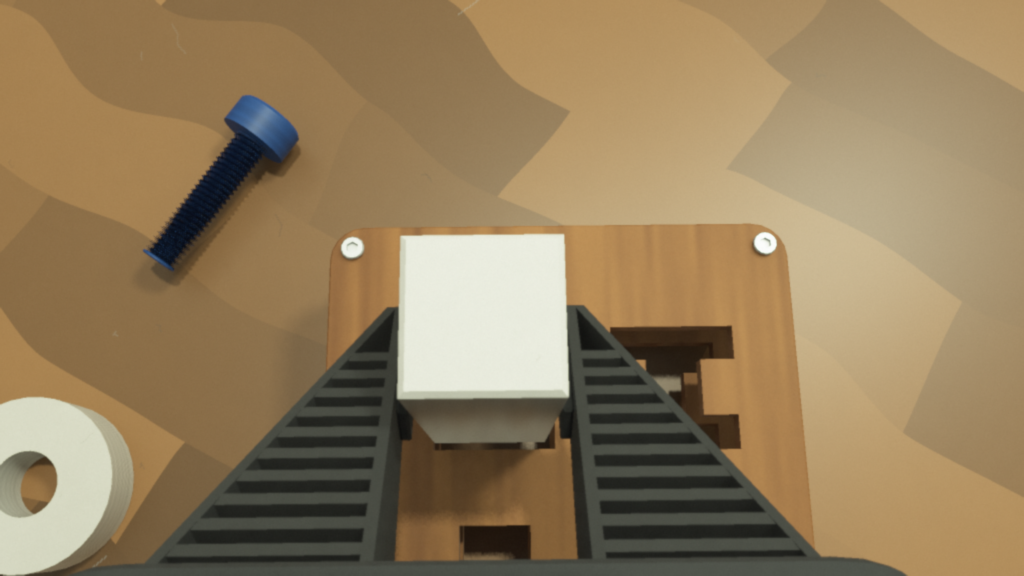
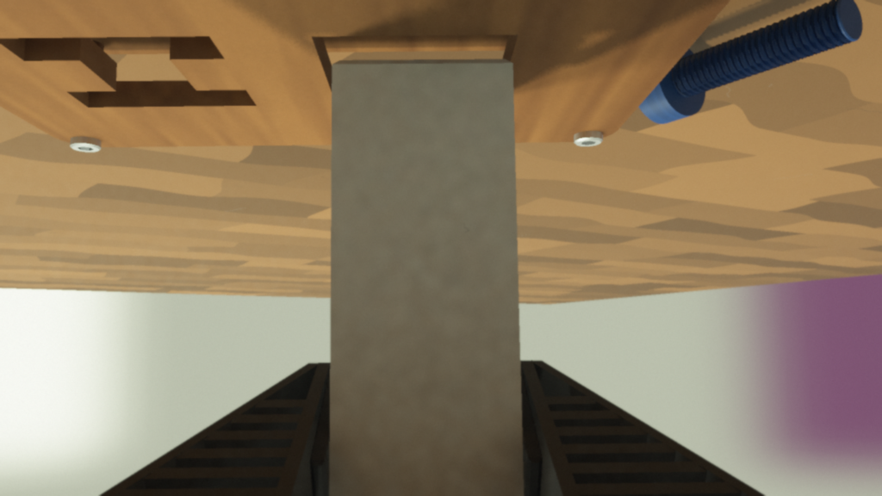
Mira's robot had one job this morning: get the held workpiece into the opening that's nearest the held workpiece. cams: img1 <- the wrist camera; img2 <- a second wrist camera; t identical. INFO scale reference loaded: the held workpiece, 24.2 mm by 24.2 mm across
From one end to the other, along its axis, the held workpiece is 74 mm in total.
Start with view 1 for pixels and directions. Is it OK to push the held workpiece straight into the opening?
Yes. It's lined up and straight, so slide it straight in.
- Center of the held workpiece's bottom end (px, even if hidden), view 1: (489, 388)
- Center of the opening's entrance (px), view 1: (493, 388)
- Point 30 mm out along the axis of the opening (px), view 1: (491, 366)
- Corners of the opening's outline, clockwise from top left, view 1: (434, 330), (552, 329), (555, 449), (433, 450)
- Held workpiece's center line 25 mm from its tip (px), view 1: (487, 370)
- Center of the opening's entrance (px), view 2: (416, 73)
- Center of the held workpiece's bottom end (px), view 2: (422, 88)
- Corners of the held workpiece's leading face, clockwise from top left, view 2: (339, 60), (504, 58), (490, 111), (355, 112)
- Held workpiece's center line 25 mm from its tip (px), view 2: (424, 253)
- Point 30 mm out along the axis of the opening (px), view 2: (418, 271)
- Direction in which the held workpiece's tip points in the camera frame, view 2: [-0.01, -0.99, 0.13]
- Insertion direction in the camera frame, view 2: [-0.01, -0.99, 0.13]
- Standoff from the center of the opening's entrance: 2.4 mm
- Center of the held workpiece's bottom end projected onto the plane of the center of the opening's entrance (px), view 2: (422, 72)
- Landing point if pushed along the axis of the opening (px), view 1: (489, 390)

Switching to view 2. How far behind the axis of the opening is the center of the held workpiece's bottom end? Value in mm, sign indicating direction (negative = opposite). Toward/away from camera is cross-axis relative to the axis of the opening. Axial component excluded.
-0.3

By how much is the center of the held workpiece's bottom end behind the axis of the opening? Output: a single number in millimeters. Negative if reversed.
-0.3

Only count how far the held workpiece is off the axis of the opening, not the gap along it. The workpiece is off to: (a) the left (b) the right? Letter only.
b

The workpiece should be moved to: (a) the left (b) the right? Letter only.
a
